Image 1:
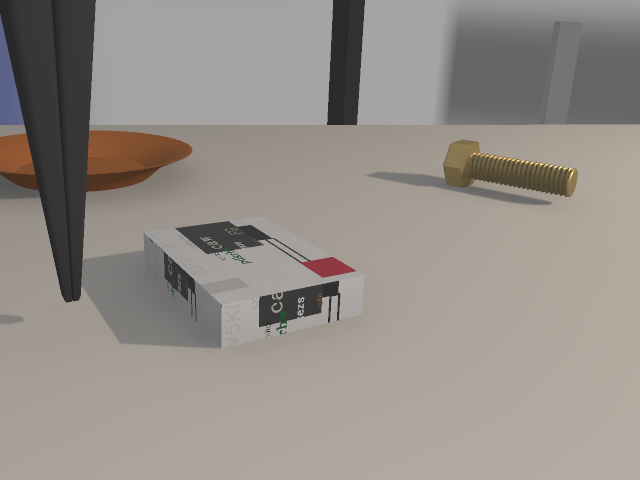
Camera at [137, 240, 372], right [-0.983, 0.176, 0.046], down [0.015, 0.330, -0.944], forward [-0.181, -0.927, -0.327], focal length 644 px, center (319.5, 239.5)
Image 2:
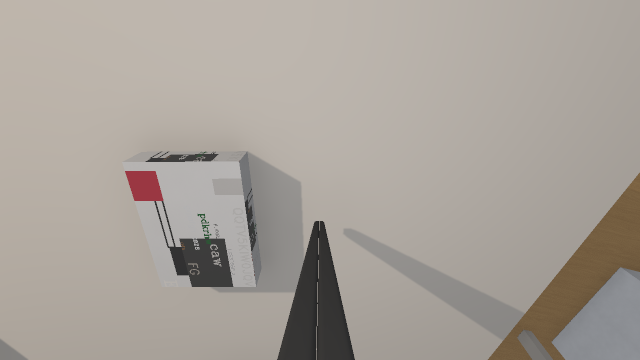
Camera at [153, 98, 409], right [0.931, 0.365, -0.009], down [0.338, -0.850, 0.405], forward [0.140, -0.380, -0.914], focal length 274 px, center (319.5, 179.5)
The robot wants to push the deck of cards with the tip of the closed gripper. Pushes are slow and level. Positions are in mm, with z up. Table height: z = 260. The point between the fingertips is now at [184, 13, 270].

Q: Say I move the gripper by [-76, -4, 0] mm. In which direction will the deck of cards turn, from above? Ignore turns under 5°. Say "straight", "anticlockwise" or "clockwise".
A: anticlockwise

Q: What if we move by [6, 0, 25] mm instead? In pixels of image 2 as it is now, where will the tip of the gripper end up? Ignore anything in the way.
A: [329, 254]
